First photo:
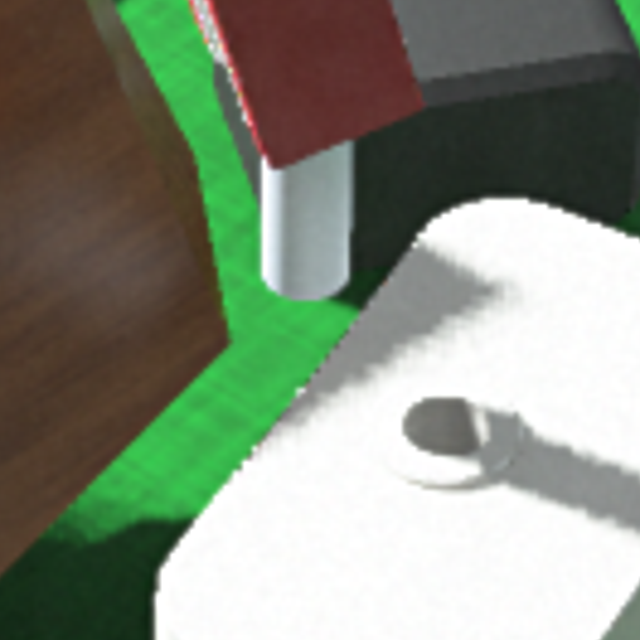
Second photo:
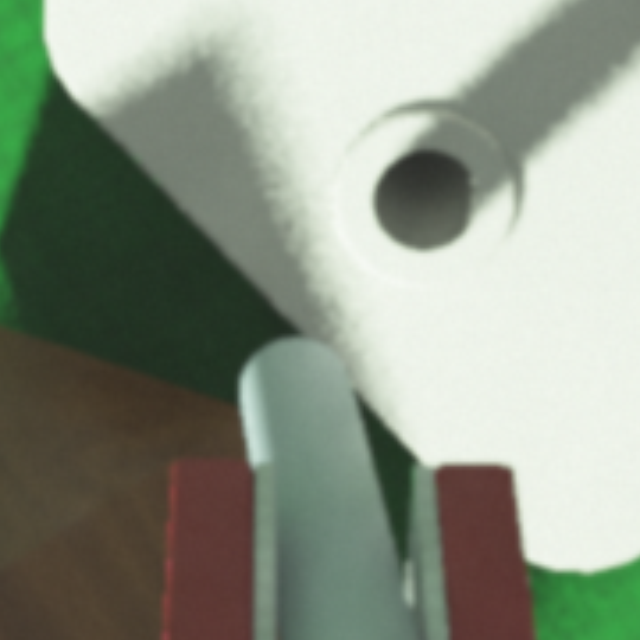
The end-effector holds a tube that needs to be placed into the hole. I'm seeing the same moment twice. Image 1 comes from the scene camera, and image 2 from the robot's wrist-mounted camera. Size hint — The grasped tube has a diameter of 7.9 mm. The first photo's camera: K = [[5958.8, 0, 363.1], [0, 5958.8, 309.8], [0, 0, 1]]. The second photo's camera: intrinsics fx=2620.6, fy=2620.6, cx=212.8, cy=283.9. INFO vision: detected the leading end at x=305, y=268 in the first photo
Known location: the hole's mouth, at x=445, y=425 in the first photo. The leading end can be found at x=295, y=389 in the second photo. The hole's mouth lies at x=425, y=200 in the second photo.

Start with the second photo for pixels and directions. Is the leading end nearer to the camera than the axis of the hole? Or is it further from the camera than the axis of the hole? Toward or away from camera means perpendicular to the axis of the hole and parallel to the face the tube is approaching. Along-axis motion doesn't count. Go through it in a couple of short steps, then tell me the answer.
The second photo: leading end at x=295, y=389, hole at x=425, y=200
The first photo: leading end at x=305, y=268, hole at x=445, y=425
Let g be the gap along the axis, d the offset away from the second photo's camera, and s the offset to the right in the second photo
s ≈ -11.4 mm
In the second photo it looks 11.0 mm out along the axis: 0.28 g + 0.95 d + 0.1 s = 11.0
In the first photo it looks 13.3 mm out along the axis: 0.71 g - 0.36 d - 0.6 s = 13.3
Solving: g = 13.6 mm, d = 8.8 mm
=> further

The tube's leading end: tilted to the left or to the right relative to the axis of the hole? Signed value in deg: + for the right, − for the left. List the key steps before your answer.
Leading end at x=295, y=389
30 mm back along its center line: x=334, y=574
If it were straight, that would be at x=305, y=558
The difference has a component of 26.7 px to the right
At about 16.33 px/mm, that's 26.7 / 16.33 = 1.6 mm
Its tail end leans asin(1.6 / 30) = 3° that way, so its leading end points to the left
=> -3

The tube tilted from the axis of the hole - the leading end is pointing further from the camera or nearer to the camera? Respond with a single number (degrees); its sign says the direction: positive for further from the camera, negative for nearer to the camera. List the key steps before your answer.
If it were straight, the tube would be seen about 20° from end-on
It's seen about 23° from end-on
Its tail end leans 23 - 20 = 3° further from the camera, so its leading end points nearer to the camera
=> -3
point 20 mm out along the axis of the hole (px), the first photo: x=454, y=264
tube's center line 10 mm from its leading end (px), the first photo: x=306, y=191
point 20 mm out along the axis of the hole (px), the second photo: x=444, y=281
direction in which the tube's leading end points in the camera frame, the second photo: [-0.05, -0.34, 0.94]
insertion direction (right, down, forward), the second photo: [0.01, -0.31, 0.95]
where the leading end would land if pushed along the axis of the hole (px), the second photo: x=292, y=328
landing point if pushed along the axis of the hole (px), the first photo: x=301, y=376
